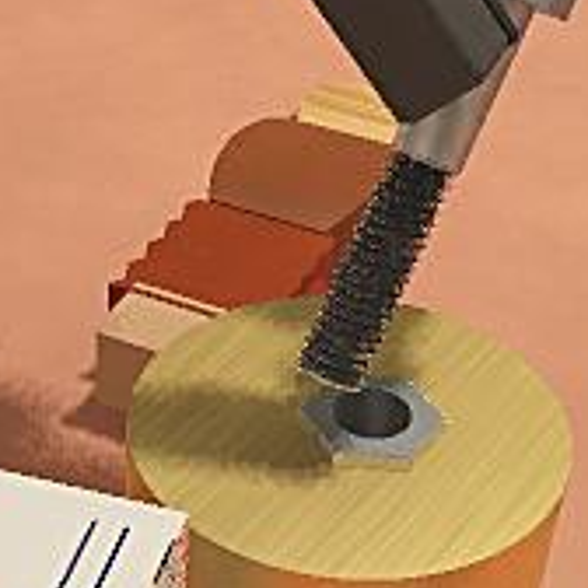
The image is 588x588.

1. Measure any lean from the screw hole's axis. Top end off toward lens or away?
away
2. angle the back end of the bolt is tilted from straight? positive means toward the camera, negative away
-27°
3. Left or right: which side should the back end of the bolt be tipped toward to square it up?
Left
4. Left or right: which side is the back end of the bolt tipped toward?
Right
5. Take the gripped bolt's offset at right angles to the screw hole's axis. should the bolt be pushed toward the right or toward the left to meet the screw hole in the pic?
toward the right
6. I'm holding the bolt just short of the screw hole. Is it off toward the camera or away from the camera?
It's off toward the camera.
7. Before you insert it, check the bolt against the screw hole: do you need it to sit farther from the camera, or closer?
Farther
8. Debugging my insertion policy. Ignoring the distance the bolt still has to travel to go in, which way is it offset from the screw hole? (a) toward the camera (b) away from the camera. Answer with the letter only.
a
